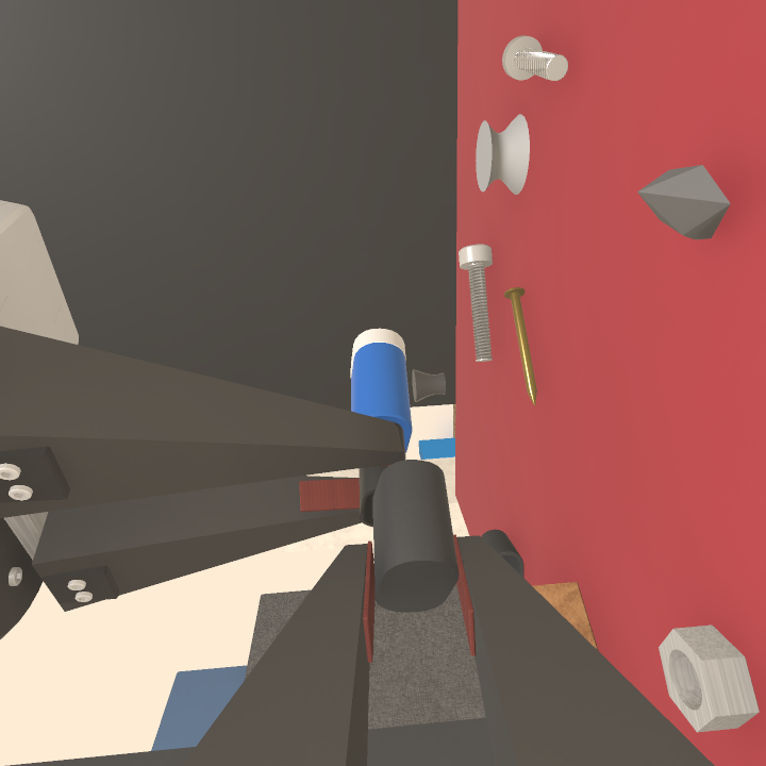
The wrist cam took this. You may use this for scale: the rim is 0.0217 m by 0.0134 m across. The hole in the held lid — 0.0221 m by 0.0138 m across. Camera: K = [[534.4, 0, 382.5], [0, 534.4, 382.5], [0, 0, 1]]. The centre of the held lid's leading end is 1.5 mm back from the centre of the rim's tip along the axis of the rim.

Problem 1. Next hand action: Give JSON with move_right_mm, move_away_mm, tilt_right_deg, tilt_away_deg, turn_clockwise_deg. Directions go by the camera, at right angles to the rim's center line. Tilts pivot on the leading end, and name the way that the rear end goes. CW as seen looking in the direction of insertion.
{"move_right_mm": -7.1, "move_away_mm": 12.0, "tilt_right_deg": 0, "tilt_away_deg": 2, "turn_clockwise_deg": -4}
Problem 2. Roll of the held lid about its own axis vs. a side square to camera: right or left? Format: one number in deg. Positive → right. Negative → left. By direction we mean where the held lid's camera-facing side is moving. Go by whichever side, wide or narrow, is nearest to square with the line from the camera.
16
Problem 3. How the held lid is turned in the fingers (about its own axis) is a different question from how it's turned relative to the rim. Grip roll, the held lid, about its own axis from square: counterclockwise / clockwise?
Clockwise
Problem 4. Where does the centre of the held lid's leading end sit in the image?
x=407, y=488
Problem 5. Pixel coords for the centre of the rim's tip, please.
x=383, y=508
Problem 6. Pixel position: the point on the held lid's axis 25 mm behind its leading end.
x=414, y=574
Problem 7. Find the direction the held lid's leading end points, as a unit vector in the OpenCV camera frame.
[-0.03, -0.68, 0.73]
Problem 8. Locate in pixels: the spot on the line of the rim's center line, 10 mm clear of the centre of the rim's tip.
x=385, y=539
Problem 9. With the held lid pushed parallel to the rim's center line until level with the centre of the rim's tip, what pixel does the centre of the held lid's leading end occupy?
x=407, y=484
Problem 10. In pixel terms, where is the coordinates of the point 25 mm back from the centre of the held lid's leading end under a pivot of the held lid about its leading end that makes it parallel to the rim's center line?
x=414, y=576
